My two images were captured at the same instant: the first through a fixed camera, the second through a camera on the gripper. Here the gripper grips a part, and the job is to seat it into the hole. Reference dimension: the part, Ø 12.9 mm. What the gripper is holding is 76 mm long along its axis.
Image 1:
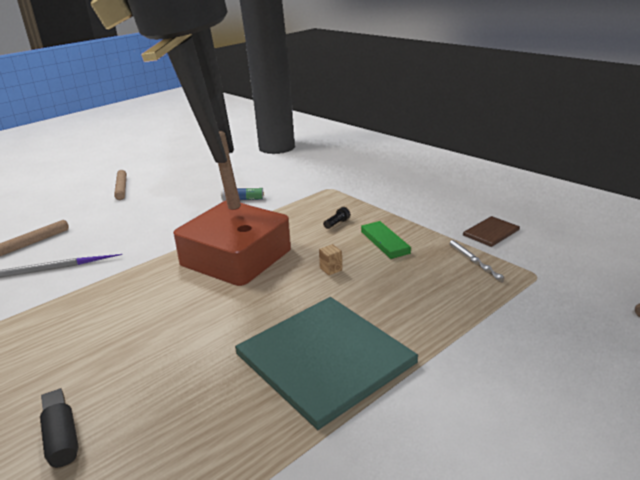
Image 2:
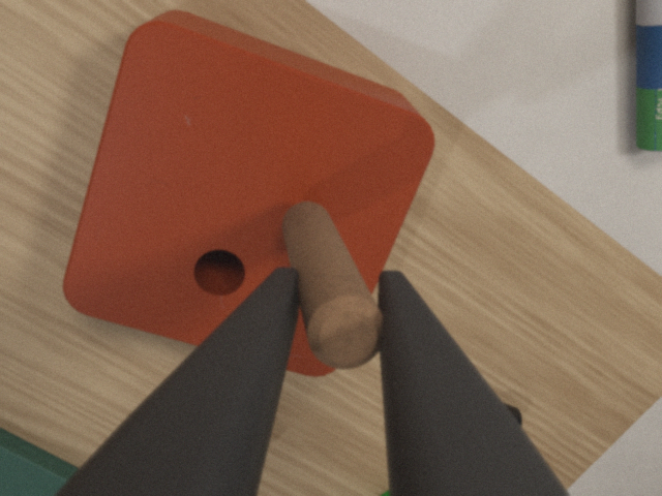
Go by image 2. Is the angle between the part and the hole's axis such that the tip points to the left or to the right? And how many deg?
left, 2 degrees
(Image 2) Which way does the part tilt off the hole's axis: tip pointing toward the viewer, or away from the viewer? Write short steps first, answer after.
If it were straight, the part would be seen about 21° from end-on
It's seen about 15° from end-on
Its rear end leans 21 - 15 = 6° toward the viewer, so its tip points away from the viewer
=> away
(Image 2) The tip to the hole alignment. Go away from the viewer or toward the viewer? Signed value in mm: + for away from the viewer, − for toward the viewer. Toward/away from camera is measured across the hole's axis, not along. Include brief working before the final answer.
Image 2: tip at [306, 224], hole at [219, 272]
Image 1: tip at [234, 208], hole at [244, 228]
Let g be the gap along the axis, d the offset away from image 2's camera, and s the offset to the right in image 2
s ≈ 22.7 mm
In image 2 it looks -16.1 mm out along the axis: 0.42 g + 0.9 d - 0.12 s = -16.1
In image 1 it looks 20.8 mm out along the axis: 0.89 g - 0.21 d + 0.42 s = 20.8
Solving: g = 8.2 mm, d = -18.7 mm
=> 18.7
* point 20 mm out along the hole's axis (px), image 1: [242, 209]
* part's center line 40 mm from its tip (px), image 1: [226, 169]
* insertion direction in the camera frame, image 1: [0.04, 0.87, 0.49]
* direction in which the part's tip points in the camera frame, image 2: [-0.14, -0.26, 0.95]
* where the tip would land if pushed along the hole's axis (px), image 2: [304, 213]
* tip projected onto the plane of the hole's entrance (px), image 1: [235, 216]
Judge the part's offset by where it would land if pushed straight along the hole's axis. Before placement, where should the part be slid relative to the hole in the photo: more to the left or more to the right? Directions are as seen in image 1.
It should be slid more to the right.
